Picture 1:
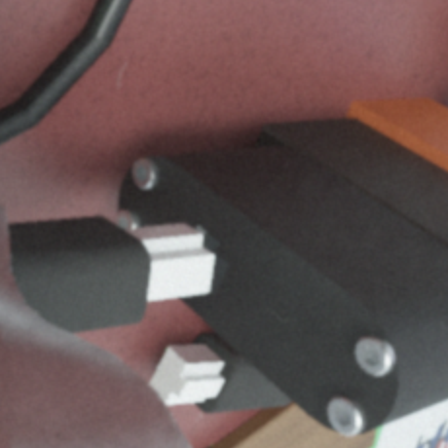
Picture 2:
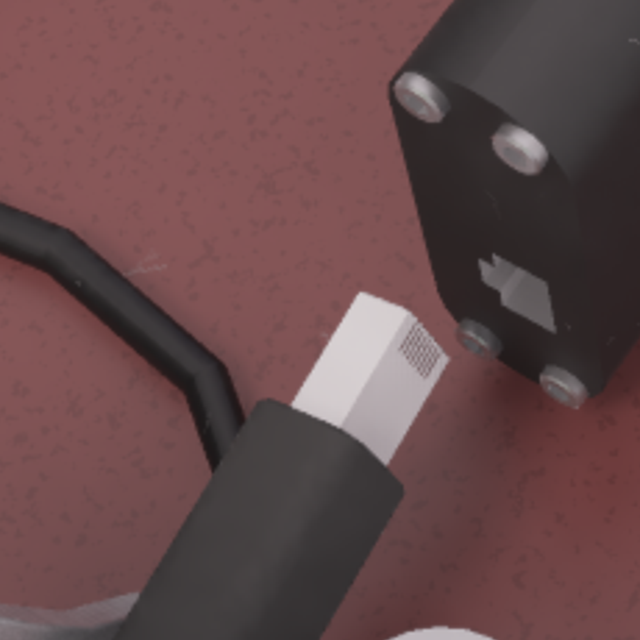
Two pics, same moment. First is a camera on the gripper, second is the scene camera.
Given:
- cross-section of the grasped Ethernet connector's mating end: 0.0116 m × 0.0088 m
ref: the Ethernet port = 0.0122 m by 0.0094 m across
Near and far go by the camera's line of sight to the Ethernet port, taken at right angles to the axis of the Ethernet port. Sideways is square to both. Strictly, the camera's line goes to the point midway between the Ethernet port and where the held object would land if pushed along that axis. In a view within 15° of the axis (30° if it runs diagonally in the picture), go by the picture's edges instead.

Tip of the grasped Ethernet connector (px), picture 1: (189, 259)
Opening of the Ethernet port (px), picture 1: (198, 260)
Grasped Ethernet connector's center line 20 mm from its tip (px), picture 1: (94, 270)
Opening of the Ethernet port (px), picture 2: (524, 294)
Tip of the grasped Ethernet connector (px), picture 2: (406, 324)
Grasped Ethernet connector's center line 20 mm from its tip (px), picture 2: (311, 483)
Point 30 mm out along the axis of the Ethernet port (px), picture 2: (368, 508)
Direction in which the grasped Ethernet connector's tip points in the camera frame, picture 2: [0.46, -0.83, 0.31]
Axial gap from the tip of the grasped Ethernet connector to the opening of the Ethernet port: 12.1 mm
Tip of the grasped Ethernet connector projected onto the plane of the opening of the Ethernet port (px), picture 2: (469, 239)
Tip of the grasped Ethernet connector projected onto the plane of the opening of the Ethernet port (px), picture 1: (235, 251)

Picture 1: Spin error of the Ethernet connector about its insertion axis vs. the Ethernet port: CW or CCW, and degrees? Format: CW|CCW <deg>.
CCW 13.1

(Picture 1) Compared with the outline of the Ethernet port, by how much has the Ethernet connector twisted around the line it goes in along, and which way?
Anticlockwise, 13.1°.

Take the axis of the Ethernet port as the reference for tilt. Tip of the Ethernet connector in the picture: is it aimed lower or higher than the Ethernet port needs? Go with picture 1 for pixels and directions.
lower

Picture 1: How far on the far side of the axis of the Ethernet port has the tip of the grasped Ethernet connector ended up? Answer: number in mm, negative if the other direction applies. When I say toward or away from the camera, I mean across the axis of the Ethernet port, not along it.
-9.1

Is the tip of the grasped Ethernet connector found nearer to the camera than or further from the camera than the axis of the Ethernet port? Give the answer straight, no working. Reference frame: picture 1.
Nearer

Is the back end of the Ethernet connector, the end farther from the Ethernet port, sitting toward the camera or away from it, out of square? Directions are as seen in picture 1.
Away from it

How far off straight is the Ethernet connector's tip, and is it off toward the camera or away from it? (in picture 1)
7.6°, toward the camera
